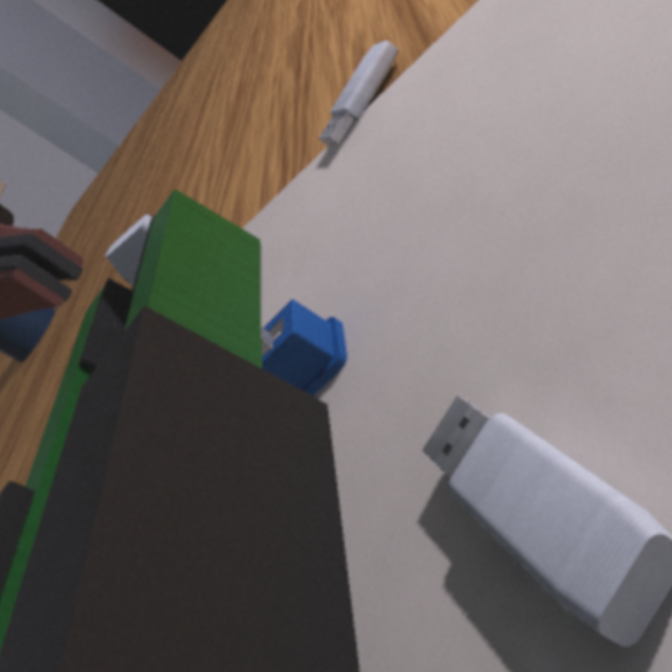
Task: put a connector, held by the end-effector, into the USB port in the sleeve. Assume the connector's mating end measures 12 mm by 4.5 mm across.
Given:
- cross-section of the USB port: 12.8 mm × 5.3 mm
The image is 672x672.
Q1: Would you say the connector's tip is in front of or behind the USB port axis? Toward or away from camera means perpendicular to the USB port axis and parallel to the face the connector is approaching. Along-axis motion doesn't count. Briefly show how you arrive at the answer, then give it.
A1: Tip at (256, 355), USB port at (266, 340)
Gap along the axis ≈ 2.9 mm
Pushed straight in, it lands at (265, 361)
Its miss has a component of 9.3 px toward the viewer
Scale that way ≈ 1.52 px/mm
Offset = 9.3 / 1.52 = 6.1 mm
Final answer: In front
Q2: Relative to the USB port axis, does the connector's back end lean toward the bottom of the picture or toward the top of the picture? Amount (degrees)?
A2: 10 degrees up
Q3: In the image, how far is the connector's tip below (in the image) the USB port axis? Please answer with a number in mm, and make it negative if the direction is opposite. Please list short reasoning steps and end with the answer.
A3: Tip at (256, 355), USB port at (266, 340)
Gap along the axis ≈ 2.9 mm
Pushed straight in, it lands at (265, 361)
Its miss has a component of 18.1 px toward the bottom of the picture
Scale that way ≈ 3.93 px/mm
Offset = 18.1 / 3.93 = 4.6 mm
Final answer: 4.6
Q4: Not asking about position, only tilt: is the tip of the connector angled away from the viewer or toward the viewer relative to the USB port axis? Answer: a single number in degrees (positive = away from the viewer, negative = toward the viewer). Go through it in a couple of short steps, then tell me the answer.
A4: Tip at (256, 355)
30 mm back along its center line: (171, 277)
If it were straight, that would be at (158, 294)
The difference has a component of 0.4 px toward the viewer
At about 0.95 px/mm, that's 0.4 / 0.95 = 0.4 mm
Its back end leans asin(0.4 / 30) = 1° that way, so its tip points away from the viewer
Final answer: 1
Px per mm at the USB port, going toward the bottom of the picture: 3.9
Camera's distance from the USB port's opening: 19.0 cm
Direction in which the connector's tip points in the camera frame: [0.69, 0.69, 0.23]
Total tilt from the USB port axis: 10 degrees
